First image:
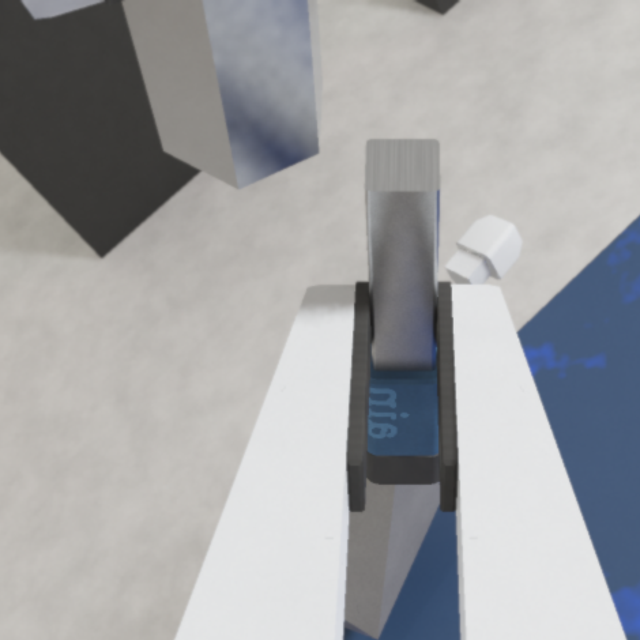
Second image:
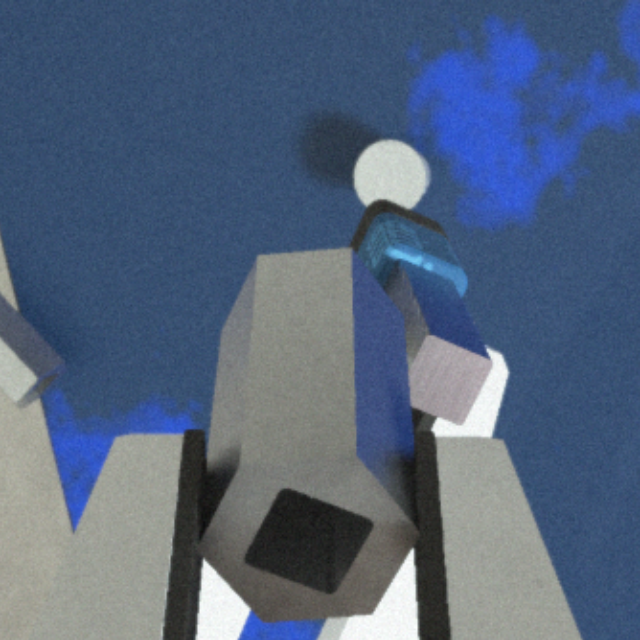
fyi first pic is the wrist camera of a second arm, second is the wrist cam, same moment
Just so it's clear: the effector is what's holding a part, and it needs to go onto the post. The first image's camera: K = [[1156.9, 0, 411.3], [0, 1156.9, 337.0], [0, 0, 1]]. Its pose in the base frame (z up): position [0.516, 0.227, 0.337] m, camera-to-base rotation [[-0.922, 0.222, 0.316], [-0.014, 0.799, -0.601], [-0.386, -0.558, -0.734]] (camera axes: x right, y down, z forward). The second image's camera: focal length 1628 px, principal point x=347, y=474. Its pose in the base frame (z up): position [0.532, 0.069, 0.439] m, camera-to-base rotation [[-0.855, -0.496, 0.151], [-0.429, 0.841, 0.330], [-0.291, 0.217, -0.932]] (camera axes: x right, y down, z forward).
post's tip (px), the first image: x=402, y=164
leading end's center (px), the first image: x=244, y=117
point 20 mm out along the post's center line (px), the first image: x=401, y=35
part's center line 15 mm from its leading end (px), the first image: x=231, y=35
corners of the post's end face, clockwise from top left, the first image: x=366, y=139, x=439, y=139, x=440, y=190, x=364, y=190
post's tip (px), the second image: x=445, y=380
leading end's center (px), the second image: x=312, y=322
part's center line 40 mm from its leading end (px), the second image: x=308, y=512
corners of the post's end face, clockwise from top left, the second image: x=427, y=333, x=495, y=362, x=462, y=427, x=395, y=399
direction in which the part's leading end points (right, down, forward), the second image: [-0.01, -0.55, 0.84]
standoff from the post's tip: 6.1 mm
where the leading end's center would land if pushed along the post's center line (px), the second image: x=309, y=307
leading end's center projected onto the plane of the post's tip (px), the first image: x=250, y=154
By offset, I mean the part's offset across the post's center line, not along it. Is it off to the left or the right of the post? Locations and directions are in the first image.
left
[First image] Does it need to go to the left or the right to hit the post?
right
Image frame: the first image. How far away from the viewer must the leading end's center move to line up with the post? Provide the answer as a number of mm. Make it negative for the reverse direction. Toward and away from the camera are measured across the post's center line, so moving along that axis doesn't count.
-3.9
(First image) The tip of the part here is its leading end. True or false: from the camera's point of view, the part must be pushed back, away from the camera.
False
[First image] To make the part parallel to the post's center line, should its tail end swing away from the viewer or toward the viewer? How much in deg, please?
away, 12°
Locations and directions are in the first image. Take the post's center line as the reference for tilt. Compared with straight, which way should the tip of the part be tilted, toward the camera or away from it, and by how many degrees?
Toward the camera, 12°
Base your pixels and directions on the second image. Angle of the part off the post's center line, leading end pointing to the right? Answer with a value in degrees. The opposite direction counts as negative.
6
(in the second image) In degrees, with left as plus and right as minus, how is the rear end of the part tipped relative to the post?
+6°
